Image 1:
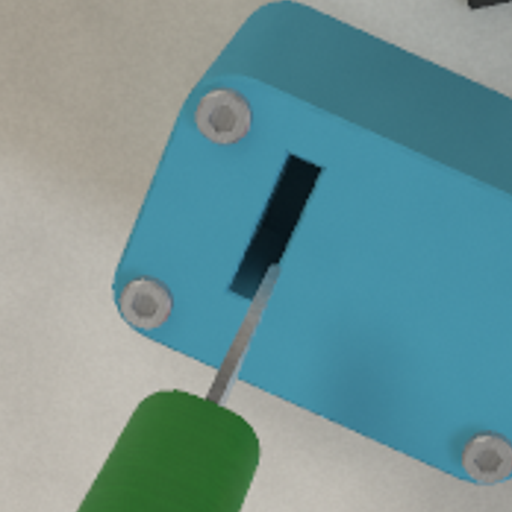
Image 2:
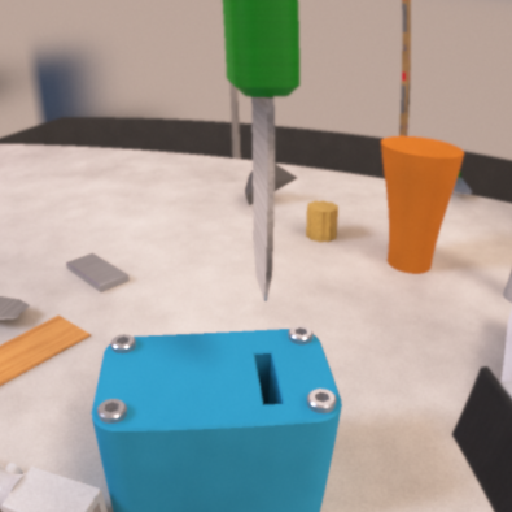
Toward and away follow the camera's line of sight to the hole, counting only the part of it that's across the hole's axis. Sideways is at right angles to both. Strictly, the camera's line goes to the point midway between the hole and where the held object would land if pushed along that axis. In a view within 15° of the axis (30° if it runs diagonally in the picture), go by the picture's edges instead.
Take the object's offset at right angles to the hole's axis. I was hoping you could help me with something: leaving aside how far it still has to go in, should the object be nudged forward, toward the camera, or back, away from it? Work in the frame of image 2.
back

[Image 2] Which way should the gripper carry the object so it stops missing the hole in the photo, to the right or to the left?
It should carry it to the right.

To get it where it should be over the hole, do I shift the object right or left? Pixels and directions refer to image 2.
right

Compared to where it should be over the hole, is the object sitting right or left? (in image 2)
left
